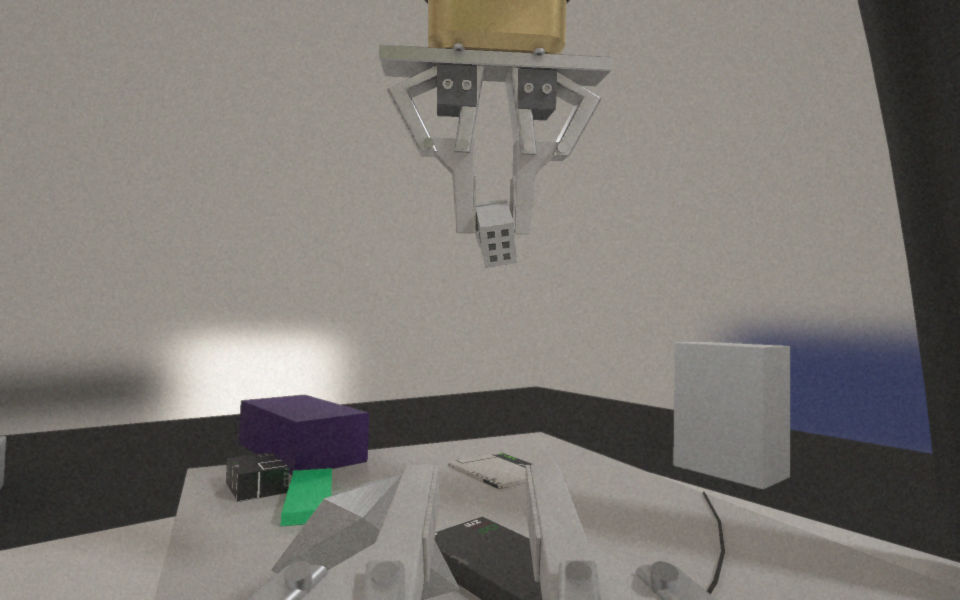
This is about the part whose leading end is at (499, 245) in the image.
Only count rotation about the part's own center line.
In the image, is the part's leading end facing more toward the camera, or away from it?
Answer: toward
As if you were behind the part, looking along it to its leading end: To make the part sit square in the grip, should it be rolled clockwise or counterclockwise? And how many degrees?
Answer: counterclockwise, 9°
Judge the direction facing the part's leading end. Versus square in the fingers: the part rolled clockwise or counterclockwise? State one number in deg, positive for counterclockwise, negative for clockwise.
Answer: 9
